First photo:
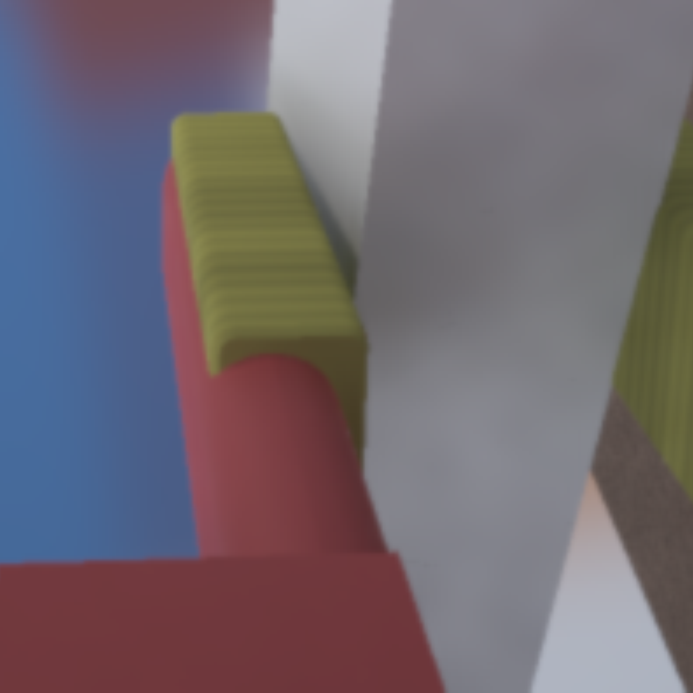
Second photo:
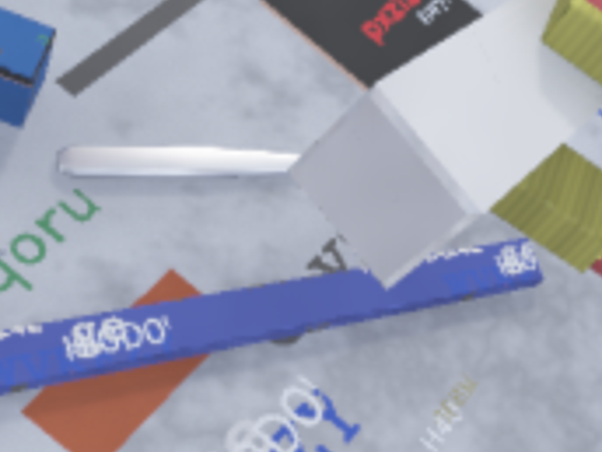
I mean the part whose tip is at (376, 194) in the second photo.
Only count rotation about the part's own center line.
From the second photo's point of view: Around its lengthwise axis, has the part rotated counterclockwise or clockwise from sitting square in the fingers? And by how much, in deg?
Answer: 8 degrees clockwise
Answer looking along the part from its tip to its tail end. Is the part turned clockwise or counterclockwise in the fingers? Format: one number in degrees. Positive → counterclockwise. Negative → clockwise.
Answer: -8
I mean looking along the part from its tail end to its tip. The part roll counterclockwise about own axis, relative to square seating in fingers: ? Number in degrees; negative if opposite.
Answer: 8
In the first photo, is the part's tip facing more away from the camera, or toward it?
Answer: away
